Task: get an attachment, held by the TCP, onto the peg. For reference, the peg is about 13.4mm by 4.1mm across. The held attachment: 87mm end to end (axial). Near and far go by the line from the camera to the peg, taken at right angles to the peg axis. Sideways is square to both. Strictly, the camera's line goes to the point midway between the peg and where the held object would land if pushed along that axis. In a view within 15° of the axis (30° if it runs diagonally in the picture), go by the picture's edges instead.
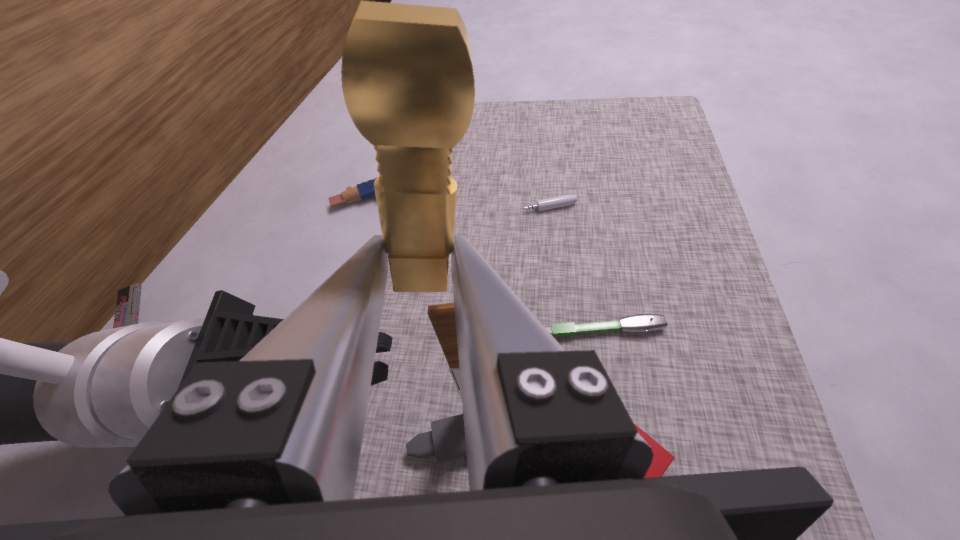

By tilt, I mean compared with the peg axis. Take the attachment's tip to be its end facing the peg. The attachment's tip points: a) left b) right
a
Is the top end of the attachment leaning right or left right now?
Right
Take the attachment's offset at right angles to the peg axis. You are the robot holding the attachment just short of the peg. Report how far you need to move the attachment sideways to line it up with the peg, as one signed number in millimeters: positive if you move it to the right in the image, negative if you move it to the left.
+5.0 mm
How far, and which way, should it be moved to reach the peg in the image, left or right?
5.0 mm right
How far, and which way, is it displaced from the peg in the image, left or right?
5.0 mm left
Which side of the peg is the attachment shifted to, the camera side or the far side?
The far side, 5.4 mm.
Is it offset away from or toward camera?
Away
